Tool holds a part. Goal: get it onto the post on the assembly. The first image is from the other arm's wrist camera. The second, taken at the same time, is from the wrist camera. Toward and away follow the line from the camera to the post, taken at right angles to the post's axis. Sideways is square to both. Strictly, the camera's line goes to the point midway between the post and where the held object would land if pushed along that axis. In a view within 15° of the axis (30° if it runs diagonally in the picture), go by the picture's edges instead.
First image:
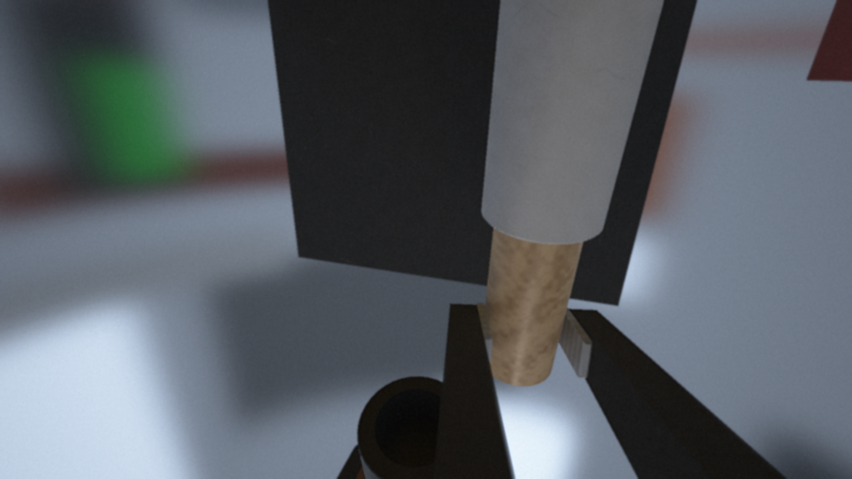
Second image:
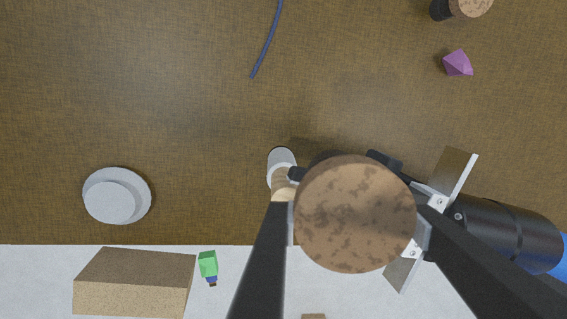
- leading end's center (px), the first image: (415, 424)
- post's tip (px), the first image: (515, 357)
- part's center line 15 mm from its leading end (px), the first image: (417, 456)
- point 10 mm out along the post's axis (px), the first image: (511, 382)
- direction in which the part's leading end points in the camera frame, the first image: [-0.02, -0.83, -0.55]
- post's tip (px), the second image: (287, 202)
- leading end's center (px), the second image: (332, 174)
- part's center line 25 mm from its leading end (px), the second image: (340, 192)
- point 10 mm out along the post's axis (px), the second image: (288, 210)
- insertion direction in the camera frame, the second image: [-0.05, -0.26, 0.96]
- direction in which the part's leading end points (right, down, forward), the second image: [0.04, -0.26, 0.96]
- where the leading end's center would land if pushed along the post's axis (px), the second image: (329, 170)
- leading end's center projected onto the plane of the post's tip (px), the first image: (415, 405)
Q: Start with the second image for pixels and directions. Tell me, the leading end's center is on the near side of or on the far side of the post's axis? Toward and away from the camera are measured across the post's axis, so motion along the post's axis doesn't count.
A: near side
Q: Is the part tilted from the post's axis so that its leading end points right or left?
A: right
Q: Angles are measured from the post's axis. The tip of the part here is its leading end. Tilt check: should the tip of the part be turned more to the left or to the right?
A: left
